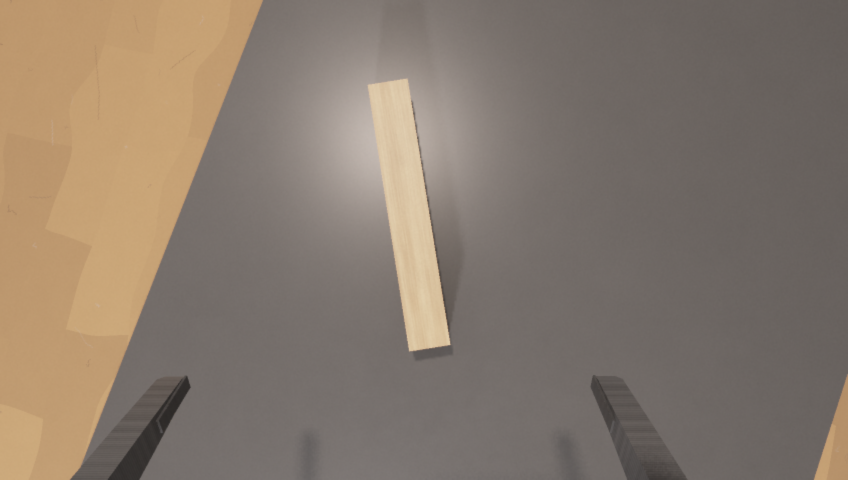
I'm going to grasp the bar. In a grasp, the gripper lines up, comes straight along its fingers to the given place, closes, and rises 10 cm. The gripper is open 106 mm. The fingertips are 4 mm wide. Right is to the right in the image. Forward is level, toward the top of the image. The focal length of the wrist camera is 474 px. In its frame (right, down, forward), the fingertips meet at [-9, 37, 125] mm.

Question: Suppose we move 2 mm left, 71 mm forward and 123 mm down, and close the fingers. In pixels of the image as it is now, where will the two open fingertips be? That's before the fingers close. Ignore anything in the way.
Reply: [305, 187] and [505, 187]

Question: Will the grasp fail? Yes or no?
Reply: No
